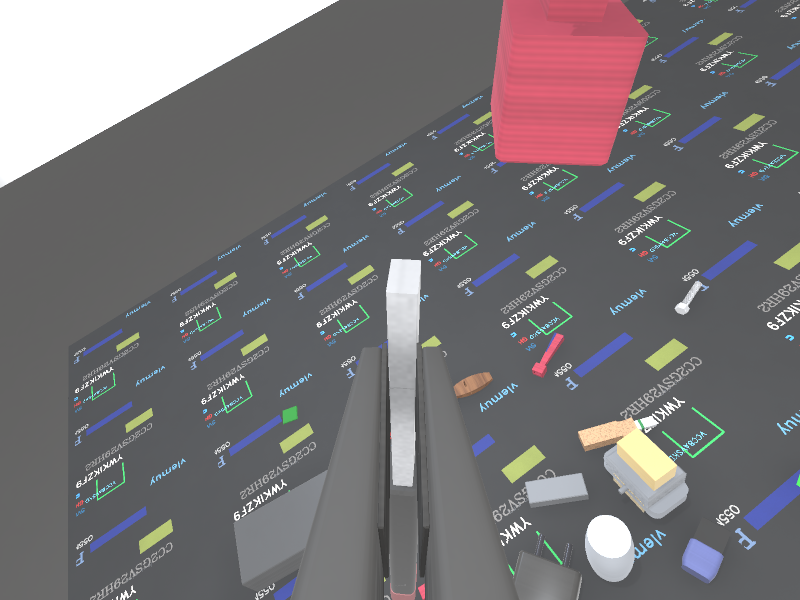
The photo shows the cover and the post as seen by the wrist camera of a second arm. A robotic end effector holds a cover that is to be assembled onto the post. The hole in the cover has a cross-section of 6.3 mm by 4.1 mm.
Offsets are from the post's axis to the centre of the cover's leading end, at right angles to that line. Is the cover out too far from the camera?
No
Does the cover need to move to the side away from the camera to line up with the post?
Yes
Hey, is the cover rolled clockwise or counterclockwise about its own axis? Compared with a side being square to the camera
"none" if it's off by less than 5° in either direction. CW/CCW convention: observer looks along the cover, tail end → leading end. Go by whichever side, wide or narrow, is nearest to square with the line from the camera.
counterclockwise
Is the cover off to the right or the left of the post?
It's off to the right.
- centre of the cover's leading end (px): (543, 133)
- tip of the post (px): (404, 275)
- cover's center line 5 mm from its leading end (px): (557, 66)
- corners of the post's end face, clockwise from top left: (391, 258), (421, 260), (418, 294), (385, 292)
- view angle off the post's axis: 48°
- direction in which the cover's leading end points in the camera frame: [0.01, 0.71, 0.71]
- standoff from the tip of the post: 19.8 mm
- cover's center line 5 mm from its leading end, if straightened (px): (557, 66)
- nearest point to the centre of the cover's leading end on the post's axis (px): (404, 105)
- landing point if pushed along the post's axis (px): (505, 308)
